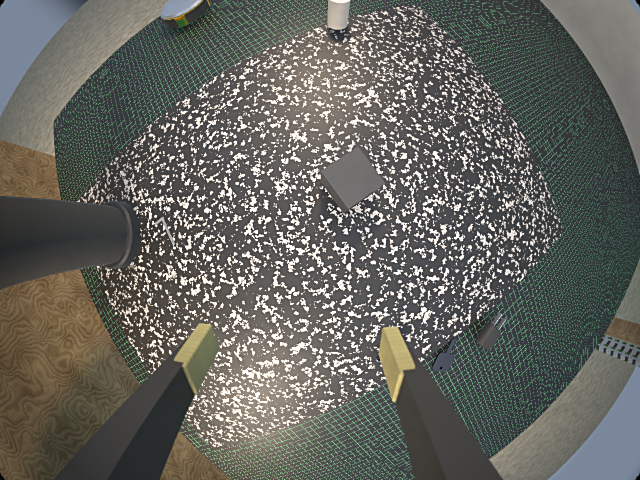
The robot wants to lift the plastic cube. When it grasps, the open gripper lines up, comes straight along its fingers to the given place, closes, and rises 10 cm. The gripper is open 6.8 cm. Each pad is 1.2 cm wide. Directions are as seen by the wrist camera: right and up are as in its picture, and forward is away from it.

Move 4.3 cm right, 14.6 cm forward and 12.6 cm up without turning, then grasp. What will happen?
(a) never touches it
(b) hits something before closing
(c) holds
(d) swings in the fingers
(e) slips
e

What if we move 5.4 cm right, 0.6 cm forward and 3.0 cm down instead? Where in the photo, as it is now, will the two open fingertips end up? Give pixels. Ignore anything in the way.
(342, 394) and (471, 376)

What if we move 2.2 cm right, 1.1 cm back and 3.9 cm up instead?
(255, 246) and (449, 245)

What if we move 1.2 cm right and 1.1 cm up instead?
(241, 317) and (410, 315)

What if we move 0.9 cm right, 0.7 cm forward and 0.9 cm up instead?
(239, 315) and (397, 314)
